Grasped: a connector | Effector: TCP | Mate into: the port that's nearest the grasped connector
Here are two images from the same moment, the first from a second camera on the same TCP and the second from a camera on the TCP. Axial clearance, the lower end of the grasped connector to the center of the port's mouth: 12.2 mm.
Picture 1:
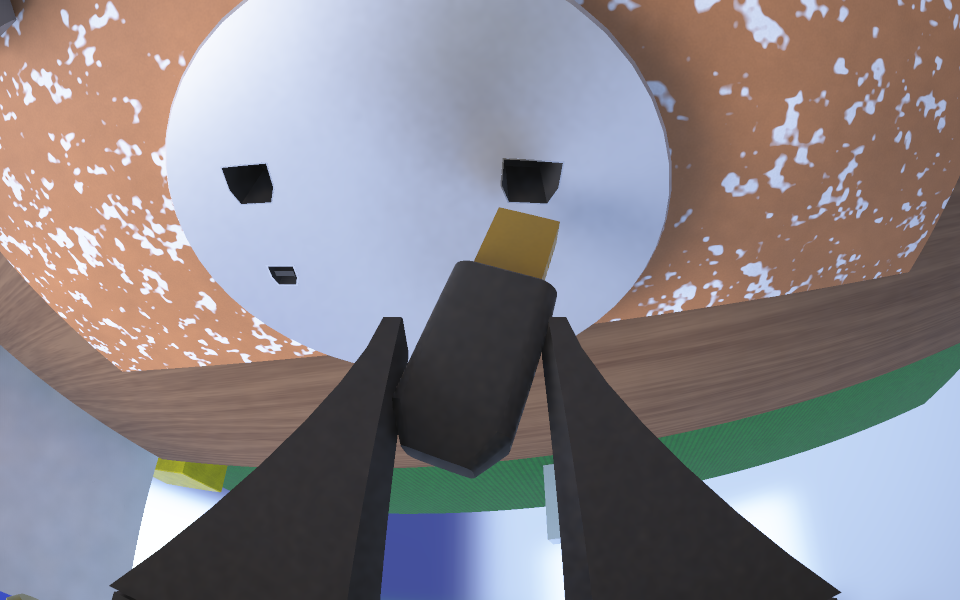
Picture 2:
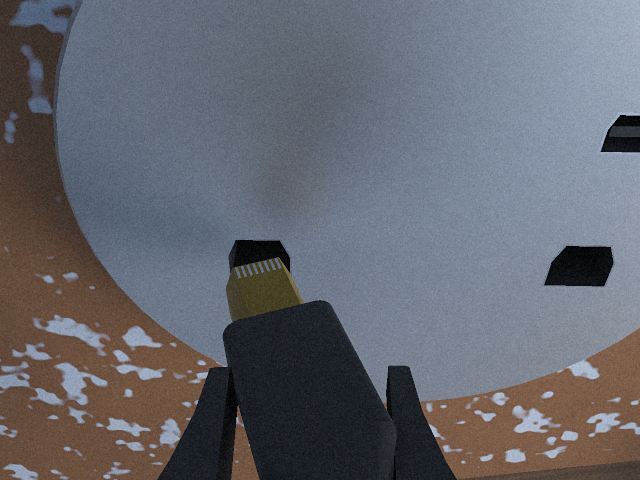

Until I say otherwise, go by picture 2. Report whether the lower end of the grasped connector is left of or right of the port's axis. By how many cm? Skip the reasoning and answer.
0.05 cm right
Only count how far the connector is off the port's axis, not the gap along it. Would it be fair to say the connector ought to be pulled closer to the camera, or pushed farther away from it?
pushed
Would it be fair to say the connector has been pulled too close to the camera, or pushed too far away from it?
pulled
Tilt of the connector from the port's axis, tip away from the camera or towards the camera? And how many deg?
10° away
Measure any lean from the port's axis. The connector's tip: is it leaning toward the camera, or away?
away
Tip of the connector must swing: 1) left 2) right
2
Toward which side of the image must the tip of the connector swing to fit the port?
Right
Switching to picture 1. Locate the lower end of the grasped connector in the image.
(527, 232)
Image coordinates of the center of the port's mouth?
(530, 182)
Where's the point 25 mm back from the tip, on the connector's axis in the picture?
(490, 328)
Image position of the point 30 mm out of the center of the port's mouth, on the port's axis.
(545, 277)
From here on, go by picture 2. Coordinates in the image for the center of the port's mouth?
(259, 260)
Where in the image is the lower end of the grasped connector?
(258, 284)
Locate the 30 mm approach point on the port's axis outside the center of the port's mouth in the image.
(244, 373)
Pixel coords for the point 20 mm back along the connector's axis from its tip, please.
(285, 352)
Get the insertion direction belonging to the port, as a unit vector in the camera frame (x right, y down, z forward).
[0.02, -0.65, 0.76]
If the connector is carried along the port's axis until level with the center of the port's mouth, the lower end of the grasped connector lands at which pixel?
(263, 243)
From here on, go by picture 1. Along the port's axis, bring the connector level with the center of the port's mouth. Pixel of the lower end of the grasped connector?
(523, 199)
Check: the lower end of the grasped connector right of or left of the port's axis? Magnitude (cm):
0.23 cm left
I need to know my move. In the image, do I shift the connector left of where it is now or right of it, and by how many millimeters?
Right of it, 2.3 mm
